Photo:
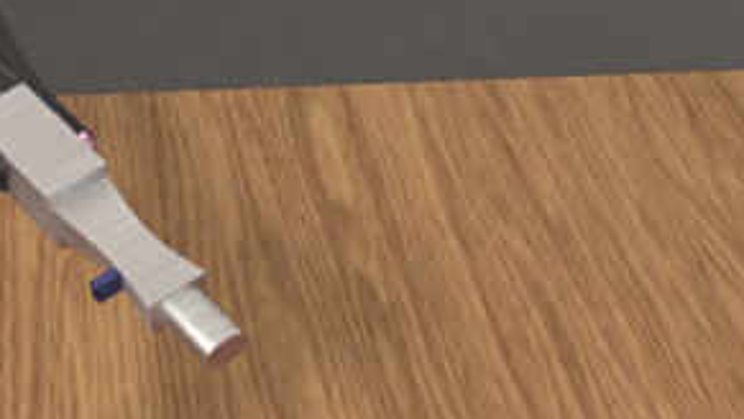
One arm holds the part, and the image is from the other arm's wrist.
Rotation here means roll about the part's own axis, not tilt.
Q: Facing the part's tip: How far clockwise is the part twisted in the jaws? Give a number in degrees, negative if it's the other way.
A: -12.1
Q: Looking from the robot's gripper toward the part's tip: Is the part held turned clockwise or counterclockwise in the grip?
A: clockwise
